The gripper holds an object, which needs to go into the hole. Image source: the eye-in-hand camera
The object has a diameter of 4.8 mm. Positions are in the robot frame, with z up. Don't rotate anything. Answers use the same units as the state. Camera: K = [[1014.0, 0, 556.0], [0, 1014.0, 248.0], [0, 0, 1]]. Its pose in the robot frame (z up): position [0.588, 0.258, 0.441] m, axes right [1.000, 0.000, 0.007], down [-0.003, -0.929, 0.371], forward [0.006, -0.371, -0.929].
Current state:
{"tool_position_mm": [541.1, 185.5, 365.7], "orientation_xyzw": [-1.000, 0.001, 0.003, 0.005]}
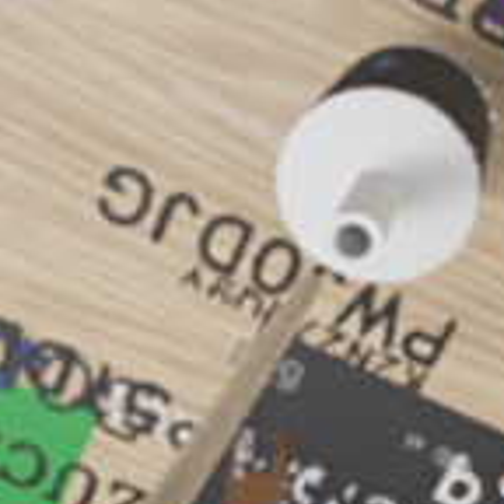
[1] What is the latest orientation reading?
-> [-1.000, 0.001, 0.003, 0.005]
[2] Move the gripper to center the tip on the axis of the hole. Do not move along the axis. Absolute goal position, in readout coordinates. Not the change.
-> [543.8, 183.2, 365.7]
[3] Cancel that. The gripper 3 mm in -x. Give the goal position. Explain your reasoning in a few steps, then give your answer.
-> Now at [541.1, 185.5, 365.7]
Move by [-3.0, 0.0, 0.0]
x: 541.1 - 3.0 = 538.1
y: 185.5 + 0.0 = 185.5
z: 365.7 + 0.0 = 365.7
=> [538.1, 185.5, 365.7]
